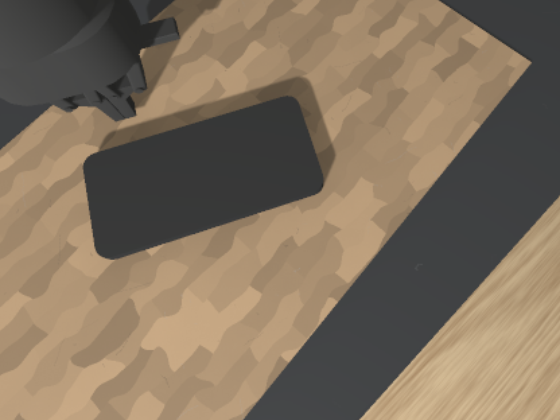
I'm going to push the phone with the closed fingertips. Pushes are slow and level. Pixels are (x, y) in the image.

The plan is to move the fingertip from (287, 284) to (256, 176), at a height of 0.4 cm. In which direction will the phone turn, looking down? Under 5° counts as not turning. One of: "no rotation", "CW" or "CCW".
CCW
